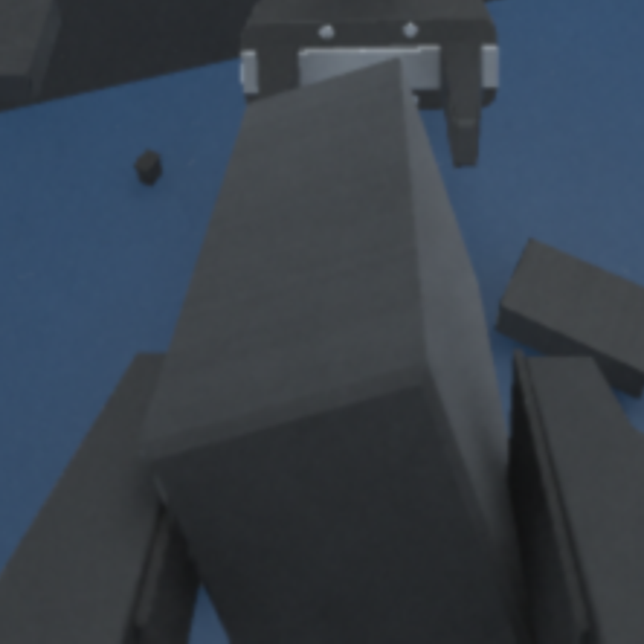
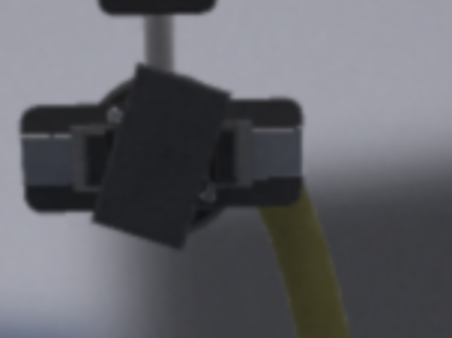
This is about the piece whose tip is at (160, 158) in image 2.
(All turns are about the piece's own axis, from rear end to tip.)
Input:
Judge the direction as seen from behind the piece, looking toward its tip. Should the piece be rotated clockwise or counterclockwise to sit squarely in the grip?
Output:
clockwise

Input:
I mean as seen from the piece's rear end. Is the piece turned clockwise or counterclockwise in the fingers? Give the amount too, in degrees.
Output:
counterclockwise, 19.0°
